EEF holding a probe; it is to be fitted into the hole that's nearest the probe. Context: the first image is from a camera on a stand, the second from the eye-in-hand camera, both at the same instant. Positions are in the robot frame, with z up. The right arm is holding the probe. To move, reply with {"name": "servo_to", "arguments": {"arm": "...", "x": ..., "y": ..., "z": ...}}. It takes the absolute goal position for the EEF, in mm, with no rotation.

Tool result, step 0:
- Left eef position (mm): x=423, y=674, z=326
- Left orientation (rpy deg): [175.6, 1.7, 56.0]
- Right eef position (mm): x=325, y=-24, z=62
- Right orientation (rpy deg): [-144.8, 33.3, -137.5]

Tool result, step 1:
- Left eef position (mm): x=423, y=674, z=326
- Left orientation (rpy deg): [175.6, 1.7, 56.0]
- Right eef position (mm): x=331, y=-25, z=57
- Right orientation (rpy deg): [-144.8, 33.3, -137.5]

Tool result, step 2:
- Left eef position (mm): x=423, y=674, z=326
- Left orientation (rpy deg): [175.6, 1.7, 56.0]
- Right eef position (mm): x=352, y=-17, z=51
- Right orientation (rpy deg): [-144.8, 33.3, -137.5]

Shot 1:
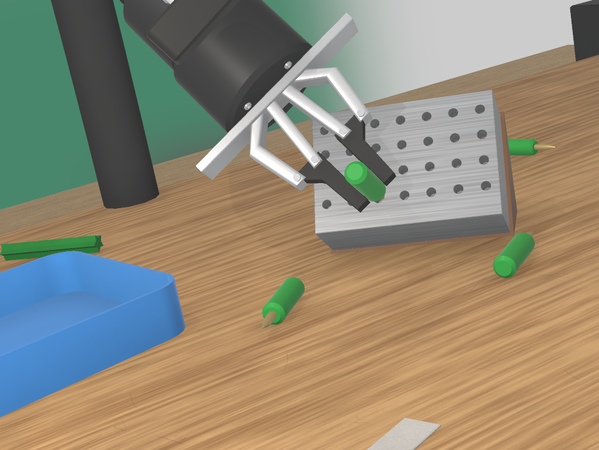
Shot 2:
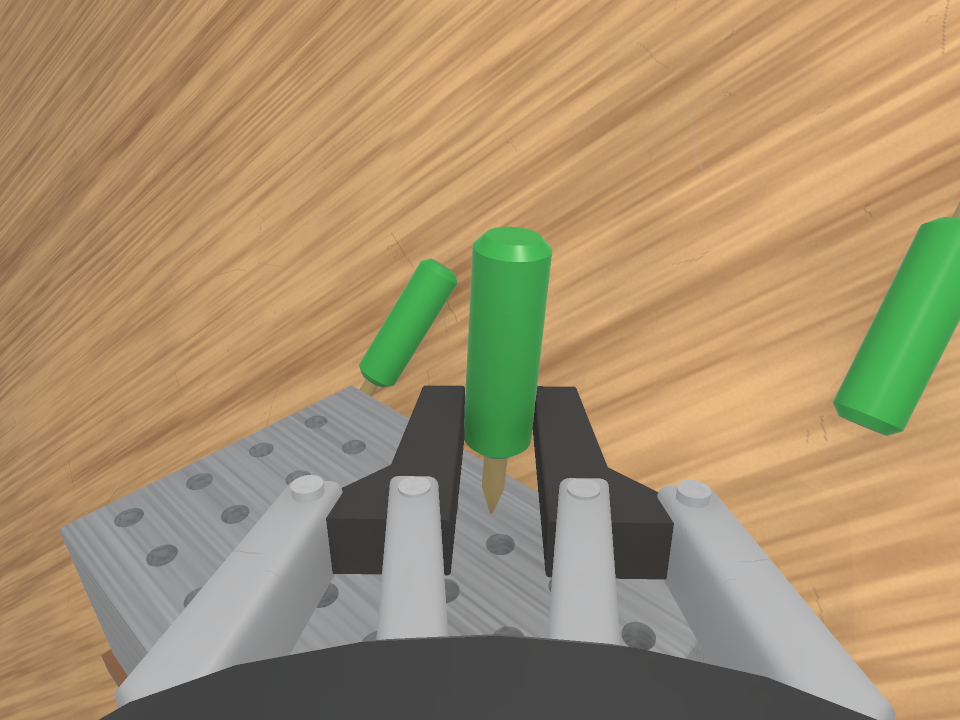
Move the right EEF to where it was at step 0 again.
{"name": "servo_to", "arguments": {"arm": "right", "x": 325, "y": -24, "z": 62}}

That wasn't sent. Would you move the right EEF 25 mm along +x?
{"name": "servo_to", "arguments": {"arm": "right", "x": 377, "y": -17, "z": 51}}
